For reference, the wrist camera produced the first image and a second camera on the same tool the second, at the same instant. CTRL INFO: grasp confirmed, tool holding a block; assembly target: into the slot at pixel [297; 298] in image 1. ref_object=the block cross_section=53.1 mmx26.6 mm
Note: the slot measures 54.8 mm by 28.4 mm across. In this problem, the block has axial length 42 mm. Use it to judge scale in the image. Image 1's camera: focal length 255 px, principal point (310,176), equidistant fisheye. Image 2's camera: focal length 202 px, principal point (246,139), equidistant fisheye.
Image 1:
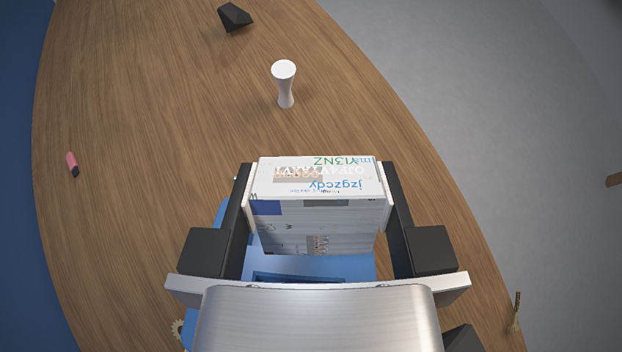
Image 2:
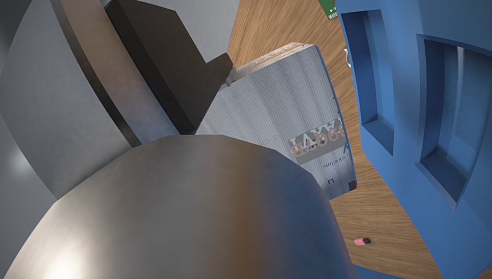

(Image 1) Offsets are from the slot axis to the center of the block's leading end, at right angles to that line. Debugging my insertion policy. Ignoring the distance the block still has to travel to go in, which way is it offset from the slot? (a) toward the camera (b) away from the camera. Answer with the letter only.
b
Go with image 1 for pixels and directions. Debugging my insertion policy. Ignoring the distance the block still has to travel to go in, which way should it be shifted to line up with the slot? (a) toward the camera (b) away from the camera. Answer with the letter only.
a
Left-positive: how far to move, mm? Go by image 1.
5.3 mm
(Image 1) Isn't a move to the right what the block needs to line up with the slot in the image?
No
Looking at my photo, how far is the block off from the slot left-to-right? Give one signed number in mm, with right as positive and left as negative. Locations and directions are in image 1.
+5.3 mm
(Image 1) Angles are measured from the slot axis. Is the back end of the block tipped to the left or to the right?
left
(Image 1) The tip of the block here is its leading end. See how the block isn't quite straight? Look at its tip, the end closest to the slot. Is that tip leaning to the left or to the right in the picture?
Right
